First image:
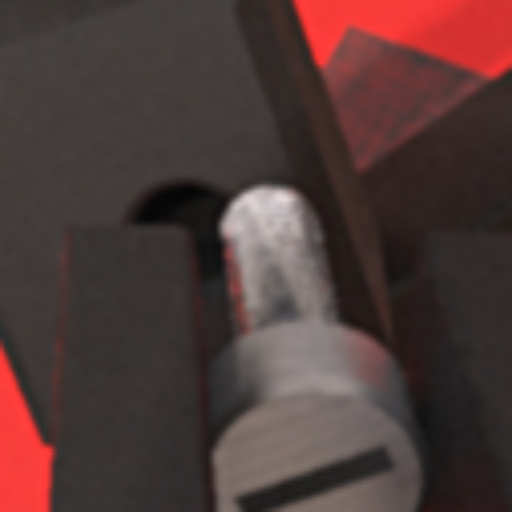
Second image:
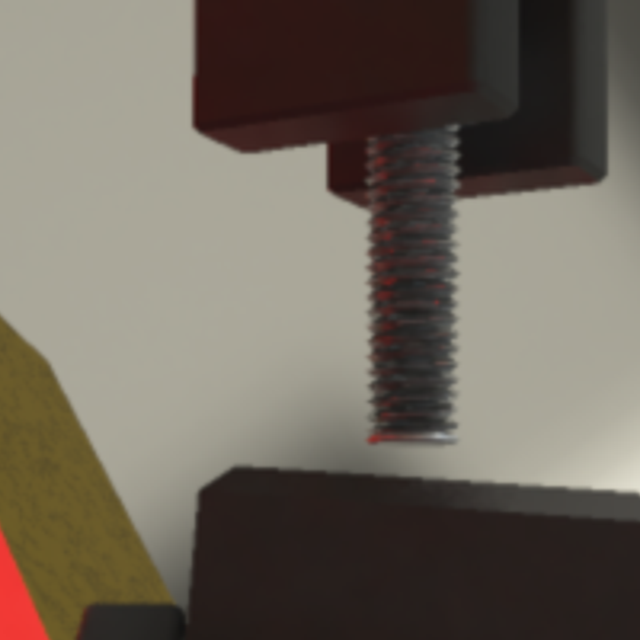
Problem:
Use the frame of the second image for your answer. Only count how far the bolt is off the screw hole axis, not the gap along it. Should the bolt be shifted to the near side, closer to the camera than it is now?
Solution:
No
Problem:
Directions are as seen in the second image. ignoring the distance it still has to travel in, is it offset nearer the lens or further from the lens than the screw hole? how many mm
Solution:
nearer the lens, 6 mm
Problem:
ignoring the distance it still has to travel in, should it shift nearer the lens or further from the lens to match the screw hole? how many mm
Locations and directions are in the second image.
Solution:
further from the lens, 6 mm
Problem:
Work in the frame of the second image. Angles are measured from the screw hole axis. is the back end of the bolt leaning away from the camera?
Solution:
no
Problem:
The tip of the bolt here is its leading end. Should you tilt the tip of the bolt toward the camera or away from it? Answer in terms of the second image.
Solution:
toward
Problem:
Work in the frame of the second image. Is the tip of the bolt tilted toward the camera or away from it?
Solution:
away
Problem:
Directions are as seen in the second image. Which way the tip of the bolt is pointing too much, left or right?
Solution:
It points too much to the right.
